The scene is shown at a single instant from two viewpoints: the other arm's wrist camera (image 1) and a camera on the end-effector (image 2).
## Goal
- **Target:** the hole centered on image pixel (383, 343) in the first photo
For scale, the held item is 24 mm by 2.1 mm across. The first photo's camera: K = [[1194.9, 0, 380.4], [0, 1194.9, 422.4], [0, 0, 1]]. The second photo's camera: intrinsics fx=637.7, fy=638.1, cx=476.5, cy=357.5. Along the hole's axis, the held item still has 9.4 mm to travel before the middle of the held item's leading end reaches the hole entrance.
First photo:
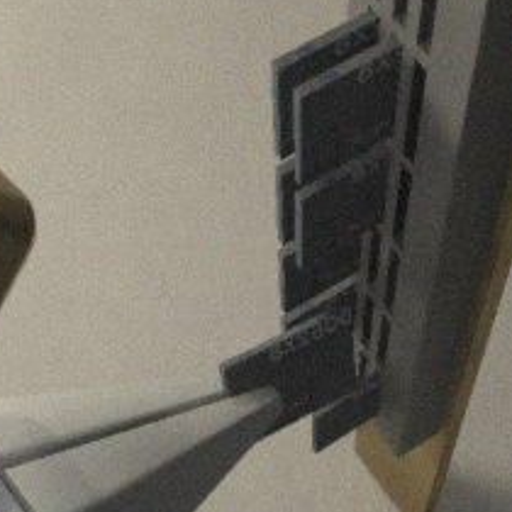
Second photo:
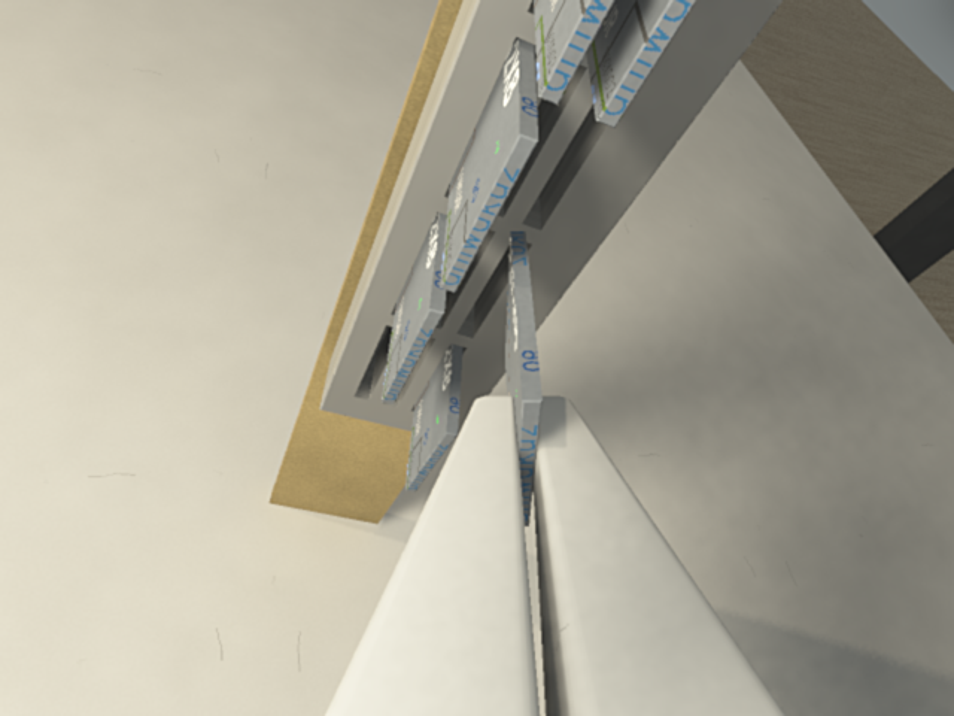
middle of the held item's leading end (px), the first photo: (351, 346)
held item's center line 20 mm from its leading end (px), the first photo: (276, 385)
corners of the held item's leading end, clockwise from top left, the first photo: (344, 301), (350, 306), (358, 388), (353, 383)
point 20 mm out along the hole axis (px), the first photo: (312, 387)
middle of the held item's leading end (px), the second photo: (514, 298)
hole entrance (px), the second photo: (491, 292)
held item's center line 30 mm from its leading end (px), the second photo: (525, 457)
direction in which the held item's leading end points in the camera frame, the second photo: [0.00, -0.69, 0.72]
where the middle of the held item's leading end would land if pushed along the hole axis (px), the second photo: (514, 256)
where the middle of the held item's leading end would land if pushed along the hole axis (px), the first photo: (385, 325)

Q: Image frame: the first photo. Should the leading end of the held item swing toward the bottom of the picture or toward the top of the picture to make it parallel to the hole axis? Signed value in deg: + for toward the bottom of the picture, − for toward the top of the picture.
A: -4

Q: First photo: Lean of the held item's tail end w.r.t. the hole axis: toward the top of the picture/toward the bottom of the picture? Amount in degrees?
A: up, 4 deg

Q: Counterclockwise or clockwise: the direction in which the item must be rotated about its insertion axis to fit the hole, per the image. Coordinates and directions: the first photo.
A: clockwise

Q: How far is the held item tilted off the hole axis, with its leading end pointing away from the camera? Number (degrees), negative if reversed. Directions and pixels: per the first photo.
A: 7

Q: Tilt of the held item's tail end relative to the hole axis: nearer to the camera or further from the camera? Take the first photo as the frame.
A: nearer

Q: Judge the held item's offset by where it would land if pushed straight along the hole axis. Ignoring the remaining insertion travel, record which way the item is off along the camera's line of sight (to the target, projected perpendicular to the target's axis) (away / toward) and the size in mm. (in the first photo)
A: Toward, 9 mm

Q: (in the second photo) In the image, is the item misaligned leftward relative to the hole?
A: No

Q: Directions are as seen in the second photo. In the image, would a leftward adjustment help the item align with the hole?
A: Yes
